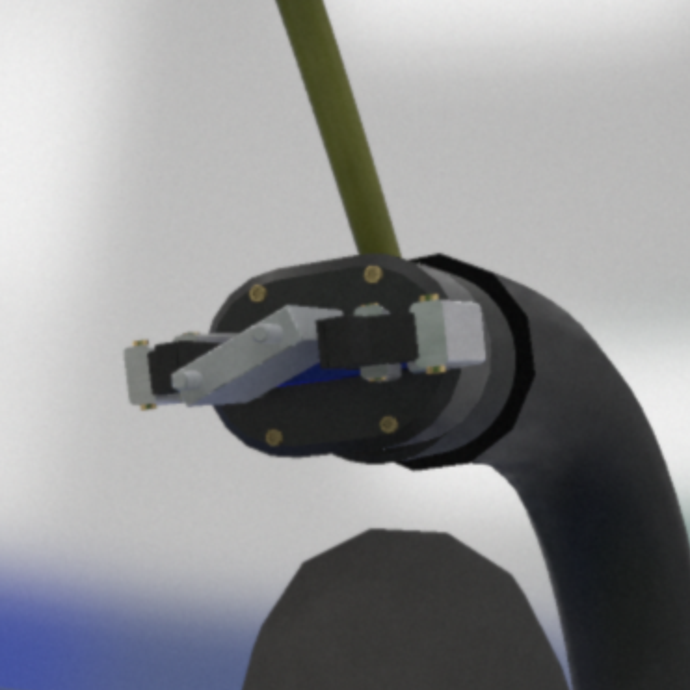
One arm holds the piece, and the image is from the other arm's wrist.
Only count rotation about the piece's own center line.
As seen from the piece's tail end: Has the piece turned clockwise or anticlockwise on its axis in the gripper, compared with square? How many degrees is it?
20 degrees clockwise
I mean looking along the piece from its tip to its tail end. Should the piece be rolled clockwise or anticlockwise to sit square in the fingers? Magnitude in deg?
20 degrees clockwise
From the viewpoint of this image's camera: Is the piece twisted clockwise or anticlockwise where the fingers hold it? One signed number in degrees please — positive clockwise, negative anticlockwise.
-20
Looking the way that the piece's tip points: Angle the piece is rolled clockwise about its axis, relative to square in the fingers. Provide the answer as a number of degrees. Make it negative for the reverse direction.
20
